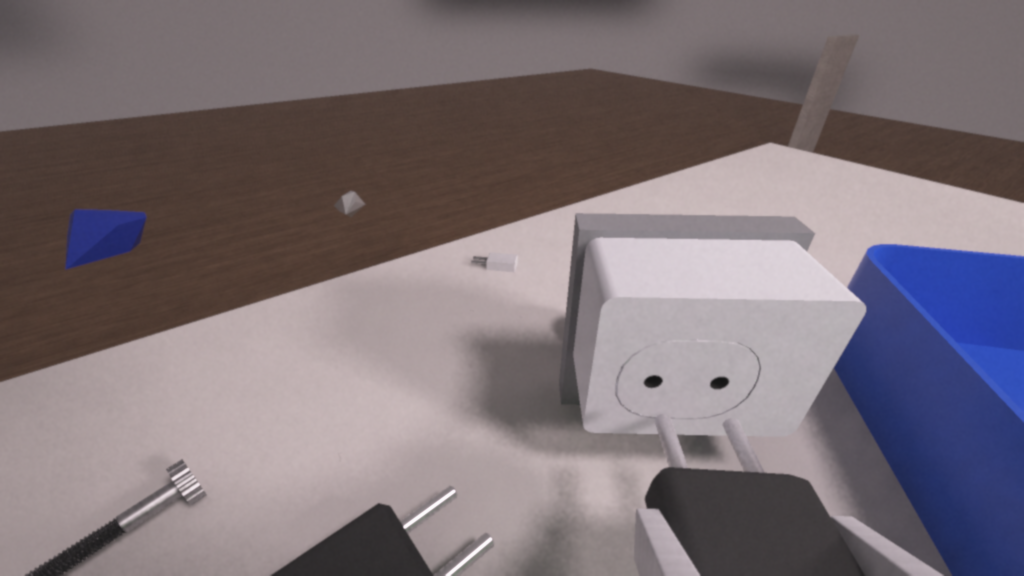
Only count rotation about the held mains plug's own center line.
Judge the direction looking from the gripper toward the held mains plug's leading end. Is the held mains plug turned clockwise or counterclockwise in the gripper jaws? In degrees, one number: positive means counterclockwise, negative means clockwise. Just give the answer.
-2
